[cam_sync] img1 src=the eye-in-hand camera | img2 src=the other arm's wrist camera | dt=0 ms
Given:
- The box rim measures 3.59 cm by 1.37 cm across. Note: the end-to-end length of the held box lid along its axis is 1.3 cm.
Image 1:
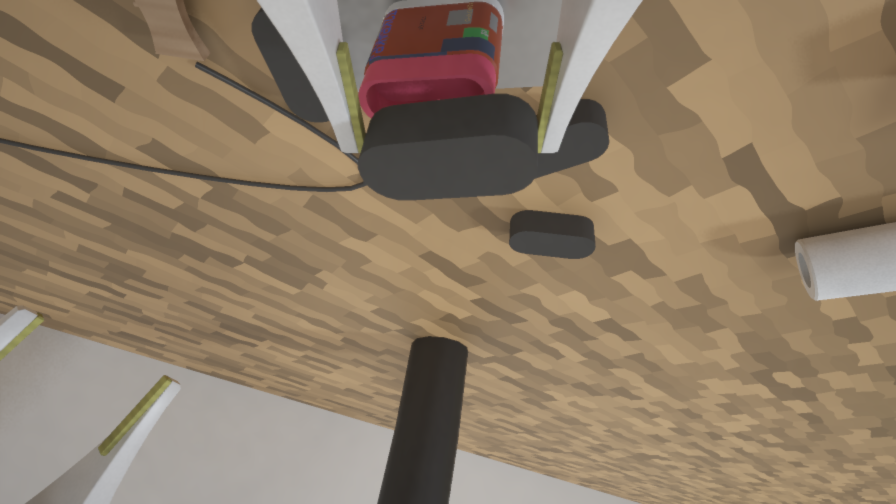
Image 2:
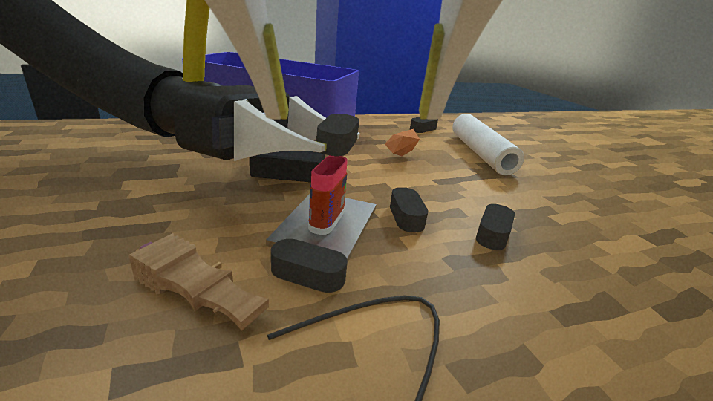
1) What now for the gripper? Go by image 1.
Tilt the held box lid's rear end 2.2° toward the viewer, pivoting on its leading end. Turn it 4.2° clockwise, as seen from its rear end. Shift the held box lid 8.0 mm to the left and 1.8 mm away from the viewer. Then push it straight on.

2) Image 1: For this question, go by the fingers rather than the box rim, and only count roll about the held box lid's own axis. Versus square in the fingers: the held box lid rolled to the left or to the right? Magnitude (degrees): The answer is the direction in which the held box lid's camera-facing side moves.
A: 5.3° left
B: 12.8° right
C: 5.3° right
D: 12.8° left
D
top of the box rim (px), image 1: (425, 100)
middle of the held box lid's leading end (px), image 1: (451, 130)
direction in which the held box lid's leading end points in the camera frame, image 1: [0.11, -0.85, 0.52]
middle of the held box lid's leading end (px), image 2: (337, 143)
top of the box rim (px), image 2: (330, 165)
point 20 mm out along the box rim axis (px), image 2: (332, 133)
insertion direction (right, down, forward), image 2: [-0.09, 0.88, 0.47]
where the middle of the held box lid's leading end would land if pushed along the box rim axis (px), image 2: (336, 160)
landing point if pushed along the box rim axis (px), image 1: (456, 102)

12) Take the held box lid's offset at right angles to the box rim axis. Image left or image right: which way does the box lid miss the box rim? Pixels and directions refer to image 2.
Image right

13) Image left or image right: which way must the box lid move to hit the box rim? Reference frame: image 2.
Image left
